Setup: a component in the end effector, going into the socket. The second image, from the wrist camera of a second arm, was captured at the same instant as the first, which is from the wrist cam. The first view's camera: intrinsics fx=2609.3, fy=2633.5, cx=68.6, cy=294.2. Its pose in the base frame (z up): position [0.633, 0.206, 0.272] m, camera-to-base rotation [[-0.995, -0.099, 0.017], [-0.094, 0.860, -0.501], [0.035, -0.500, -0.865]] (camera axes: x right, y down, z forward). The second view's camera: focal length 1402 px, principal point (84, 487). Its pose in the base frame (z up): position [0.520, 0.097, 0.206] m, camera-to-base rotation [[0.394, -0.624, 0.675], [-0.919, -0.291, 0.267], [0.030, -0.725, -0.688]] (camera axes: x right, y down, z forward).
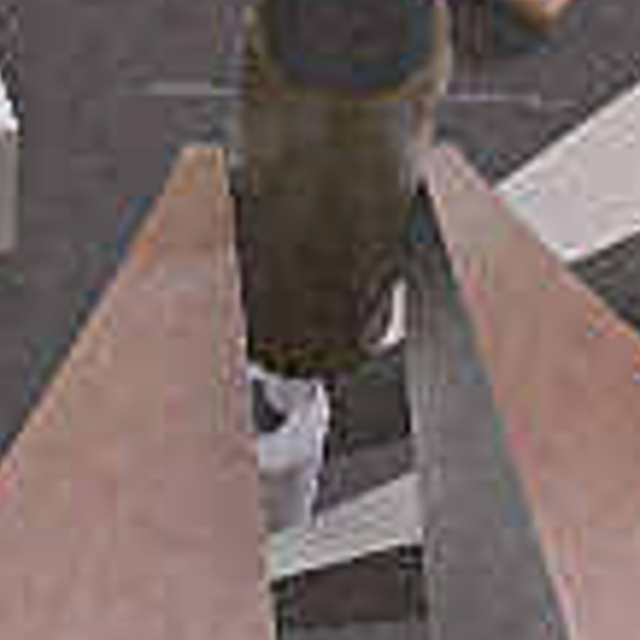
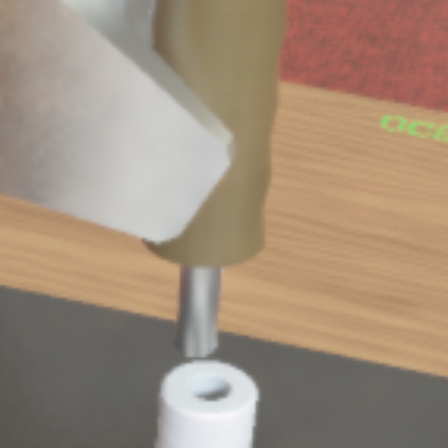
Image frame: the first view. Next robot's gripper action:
Shift the component 0.0020 m left and 0.0010 m farther from the camera. Then push it straight in.
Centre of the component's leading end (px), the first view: (290, 385)
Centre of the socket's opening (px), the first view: (256, 406)
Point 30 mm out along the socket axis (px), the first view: (284, 168)
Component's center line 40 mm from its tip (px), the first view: (346, 34)
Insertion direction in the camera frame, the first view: [0.01, 0.48, 0.88]
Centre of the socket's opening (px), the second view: (209, 386)
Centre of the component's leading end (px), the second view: (195, 346)
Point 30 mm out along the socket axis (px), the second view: (236, 95)
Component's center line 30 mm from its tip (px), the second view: (217, 36)
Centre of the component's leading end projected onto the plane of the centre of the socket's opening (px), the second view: (191, 394)
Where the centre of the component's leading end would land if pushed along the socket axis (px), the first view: (285, 424)
